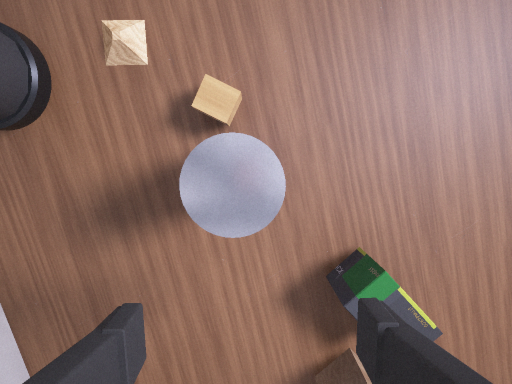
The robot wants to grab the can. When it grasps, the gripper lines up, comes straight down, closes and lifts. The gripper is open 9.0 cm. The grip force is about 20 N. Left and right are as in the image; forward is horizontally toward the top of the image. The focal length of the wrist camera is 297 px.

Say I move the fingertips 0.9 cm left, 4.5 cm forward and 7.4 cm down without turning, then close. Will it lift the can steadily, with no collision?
Yes

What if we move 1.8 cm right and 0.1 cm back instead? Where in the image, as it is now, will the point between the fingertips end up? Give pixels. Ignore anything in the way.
(292, 330)

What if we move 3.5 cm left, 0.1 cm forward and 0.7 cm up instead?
(163, 336)
